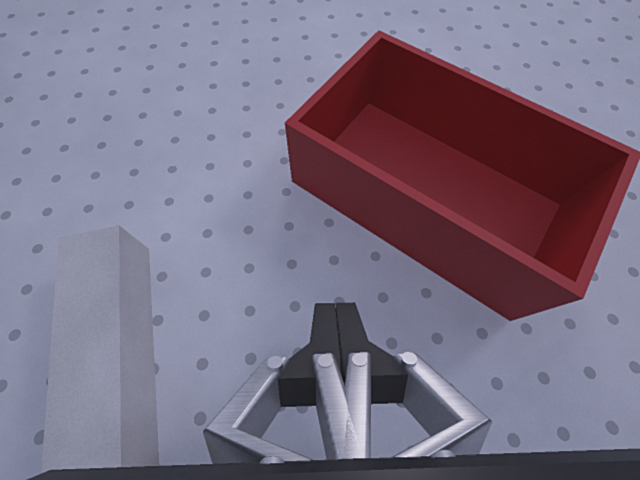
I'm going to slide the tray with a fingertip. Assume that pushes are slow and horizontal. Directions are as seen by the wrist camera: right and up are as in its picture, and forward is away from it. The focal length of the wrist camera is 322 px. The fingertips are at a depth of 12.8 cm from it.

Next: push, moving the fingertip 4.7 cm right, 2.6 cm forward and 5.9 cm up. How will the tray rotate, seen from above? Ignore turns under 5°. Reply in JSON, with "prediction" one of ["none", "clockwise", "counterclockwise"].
{"prediction": "none"}

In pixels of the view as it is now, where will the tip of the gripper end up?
[431, 179]

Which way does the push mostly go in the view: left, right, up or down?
up

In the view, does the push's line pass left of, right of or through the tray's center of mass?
Through it
